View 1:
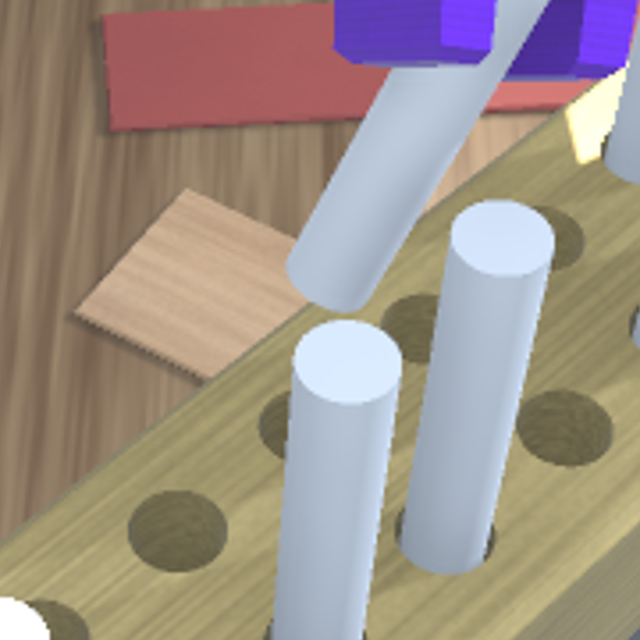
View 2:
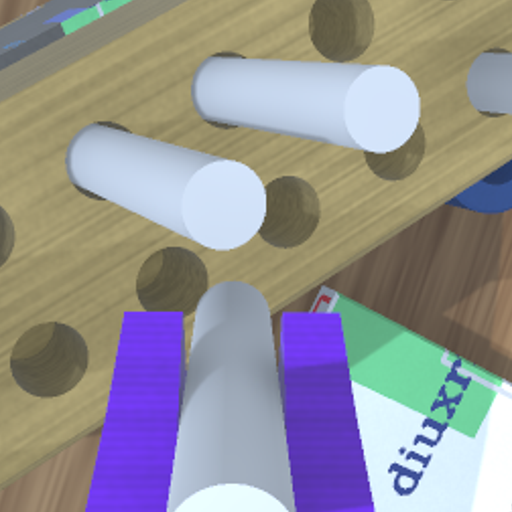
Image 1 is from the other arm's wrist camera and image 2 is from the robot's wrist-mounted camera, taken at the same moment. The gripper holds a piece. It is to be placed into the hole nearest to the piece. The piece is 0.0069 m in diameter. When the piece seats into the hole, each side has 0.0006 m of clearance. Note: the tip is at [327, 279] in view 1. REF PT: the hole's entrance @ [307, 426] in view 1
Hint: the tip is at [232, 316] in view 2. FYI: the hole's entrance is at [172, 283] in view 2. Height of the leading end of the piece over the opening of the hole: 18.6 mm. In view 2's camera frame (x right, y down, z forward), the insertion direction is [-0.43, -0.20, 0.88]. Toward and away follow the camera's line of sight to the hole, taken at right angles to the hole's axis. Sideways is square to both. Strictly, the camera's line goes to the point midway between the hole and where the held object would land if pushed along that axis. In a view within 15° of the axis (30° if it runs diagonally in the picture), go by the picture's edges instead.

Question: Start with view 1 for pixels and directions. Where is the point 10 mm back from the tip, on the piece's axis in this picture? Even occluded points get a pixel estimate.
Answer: [384, 181]

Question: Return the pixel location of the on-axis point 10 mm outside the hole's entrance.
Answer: [314, 348]

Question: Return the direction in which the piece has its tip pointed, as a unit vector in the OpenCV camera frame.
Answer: [-0.35, 0.62, 0.71]

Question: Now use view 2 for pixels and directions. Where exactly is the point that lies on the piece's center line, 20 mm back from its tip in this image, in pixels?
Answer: [232, 378]

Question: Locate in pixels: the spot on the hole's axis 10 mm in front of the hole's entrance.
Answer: [204, 303]

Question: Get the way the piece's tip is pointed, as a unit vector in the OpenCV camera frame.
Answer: [-0.07, -0.21, 0.98]

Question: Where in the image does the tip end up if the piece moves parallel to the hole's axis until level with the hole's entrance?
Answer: [169, 278]

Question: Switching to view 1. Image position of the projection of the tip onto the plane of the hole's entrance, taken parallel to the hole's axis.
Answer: [313, 430]

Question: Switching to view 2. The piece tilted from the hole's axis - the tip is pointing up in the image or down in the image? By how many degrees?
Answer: 12 degrees up

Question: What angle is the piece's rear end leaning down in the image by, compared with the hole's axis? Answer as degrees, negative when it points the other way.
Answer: 12

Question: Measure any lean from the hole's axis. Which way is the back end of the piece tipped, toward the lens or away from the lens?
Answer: Toward the lens
